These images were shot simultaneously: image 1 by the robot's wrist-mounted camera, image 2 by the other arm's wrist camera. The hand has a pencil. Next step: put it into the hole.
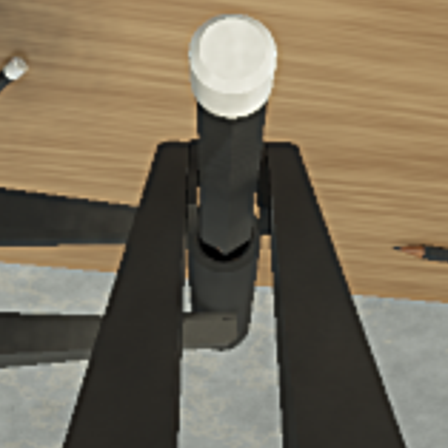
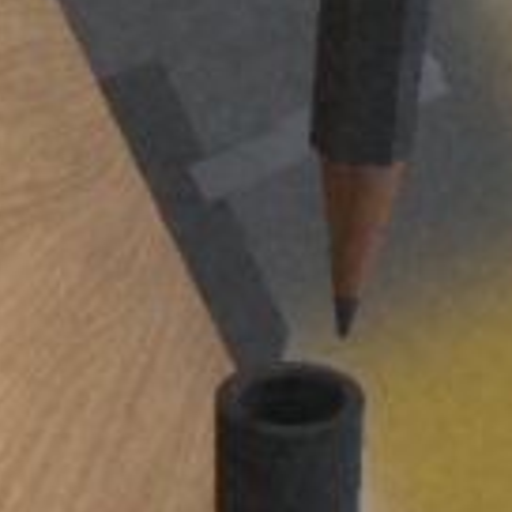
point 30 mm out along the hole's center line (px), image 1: (225, 176)
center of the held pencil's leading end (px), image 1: (224, 250)
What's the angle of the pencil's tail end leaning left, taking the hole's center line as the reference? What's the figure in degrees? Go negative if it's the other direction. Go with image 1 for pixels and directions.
0
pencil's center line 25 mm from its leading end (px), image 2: (370, 49)
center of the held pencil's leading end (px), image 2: (342, 336)
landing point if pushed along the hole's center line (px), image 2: (340, 396)
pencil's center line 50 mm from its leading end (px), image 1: (228, 160)
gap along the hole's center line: 6.0 mm
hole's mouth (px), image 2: (289, 396)
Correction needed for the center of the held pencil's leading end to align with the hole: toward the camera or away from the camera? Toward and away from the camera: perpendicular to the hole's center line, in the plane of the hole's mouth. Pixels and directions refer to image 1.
away
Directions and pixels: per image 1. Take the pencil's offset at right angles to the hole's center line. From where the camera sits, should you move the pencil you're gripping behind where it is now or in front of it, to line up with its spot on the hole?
Behind
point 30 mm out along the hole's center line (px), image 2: (295, 60)
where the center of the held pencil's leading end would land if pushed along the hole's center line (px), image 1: (224, 260)
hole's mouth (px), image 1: (223, 234)
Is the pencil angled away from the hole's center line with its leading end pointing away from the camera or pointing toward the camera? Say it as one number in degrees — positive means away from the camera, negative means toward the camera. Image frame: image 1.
+3
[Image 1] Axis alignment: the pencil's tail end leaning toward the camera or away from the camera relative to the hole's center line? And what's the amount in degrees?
toward, 3 deg
